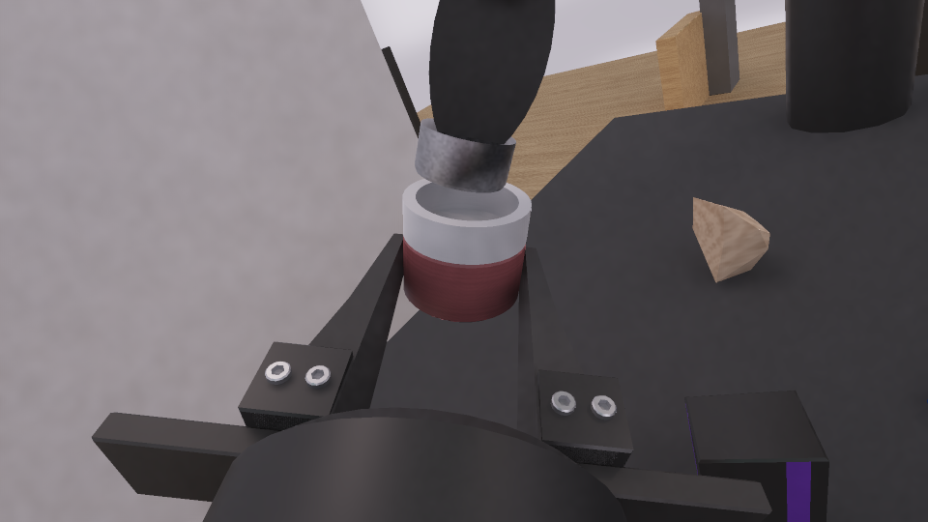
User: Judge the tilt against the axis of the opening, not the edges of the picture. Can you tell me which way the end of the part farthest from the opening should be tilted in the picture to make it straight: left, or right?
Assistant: Left
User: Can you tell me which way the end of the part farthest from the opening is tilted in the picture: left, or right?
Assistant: Right
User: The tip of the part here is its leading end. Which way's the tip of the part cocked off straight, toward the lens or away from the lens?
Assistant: Toward
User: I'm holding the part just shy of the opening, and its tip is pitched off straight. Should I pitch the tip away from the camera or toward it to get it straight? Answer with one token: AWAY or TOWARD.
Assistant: AWAY
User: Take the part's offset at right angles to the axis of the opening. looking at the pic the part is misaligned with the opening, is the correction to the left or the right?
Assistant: to the right
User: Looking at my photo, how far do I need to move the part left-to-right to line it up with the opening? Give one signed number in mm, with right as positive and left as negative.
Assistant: +2.7 mm
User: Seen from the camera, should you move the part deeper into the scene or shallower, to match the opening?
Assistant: Shallower
